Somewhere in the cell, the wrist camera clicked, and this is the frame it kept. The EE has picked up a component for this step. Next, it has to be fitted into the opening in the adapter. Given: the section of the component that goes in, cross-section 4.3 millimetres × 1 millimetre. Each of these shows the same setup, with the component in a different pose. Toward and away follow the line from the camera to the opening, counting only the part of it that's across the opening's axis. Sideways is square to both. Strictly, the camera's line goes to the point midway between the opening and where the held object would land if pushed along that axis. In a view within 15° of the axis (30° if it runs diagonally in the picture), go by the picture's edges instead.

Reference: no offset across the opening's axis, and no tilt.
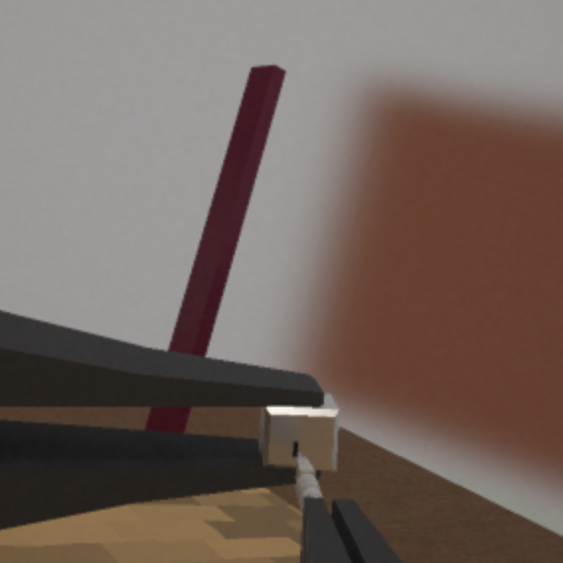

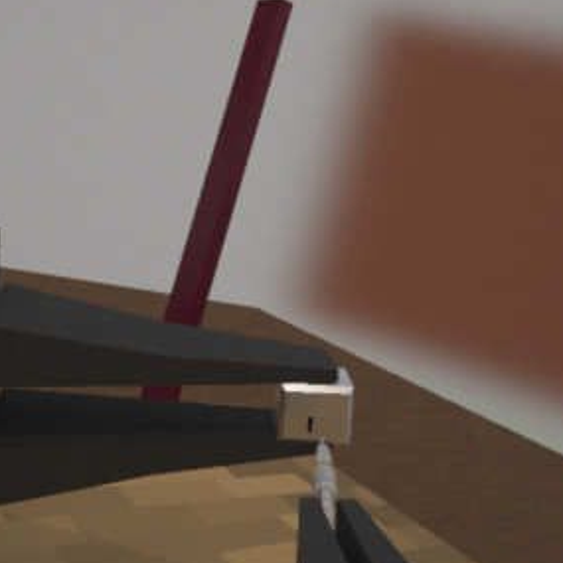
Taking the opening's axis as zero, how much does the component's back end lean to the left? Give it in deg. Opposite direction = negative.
7
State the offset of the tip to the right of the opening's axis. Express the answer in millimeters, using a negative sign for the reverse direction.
2
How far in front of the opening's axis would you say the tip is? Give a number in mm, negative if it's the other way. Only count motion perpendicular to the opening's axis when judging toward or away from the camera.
-1
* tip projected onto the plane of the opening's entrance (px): (315, 424)

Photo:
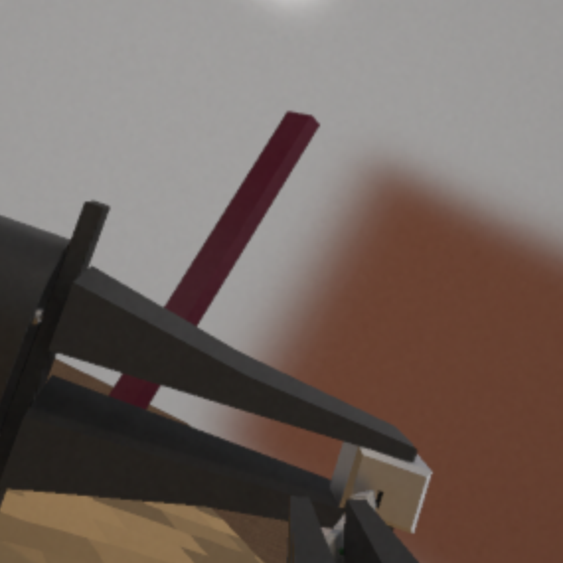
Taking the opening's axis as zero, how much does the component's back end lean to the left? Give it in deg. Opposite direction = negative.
16
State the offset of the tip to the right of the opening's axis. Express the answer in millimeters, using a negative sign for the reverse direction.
-1
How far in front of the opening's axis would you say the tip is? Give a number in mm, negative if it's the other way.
2
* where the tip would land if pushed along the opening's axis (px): (371, 494)

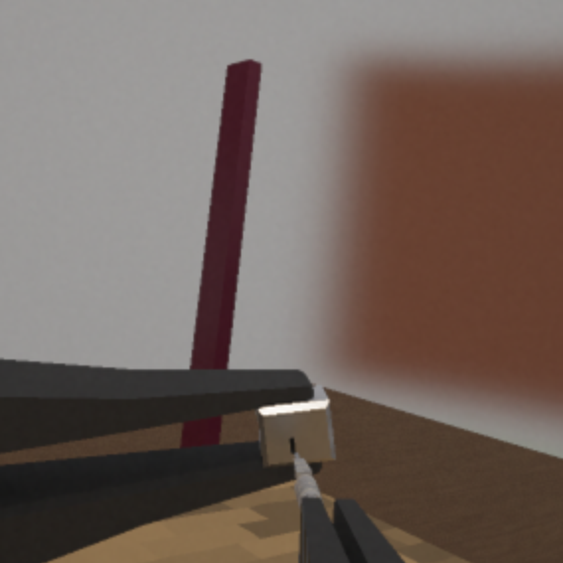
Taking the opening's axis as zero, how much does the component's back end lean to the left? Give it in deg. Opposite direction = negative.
0
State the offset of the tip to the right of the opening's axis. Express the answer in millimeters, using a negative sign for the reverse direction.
0
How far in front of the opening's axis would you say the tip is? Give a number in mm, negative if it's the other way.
0
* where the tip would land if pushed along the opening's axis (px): (292, 445)
